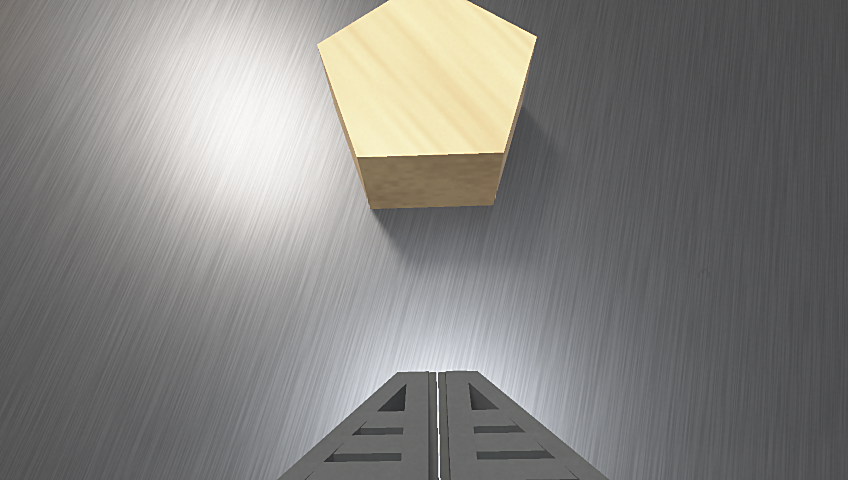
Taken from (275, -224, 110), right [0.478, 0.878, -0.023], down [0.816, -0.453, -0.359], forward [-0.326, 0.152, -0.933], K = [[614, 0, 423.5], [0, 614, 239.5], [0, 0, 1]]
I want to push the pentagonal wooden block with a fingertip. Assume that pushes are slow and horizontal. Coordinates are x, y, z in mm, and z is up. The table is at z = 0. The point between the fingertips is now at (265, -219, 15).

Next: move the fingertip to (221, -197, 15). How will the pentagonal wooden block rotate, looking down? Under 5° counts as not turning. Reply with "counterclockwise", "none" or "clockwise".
none
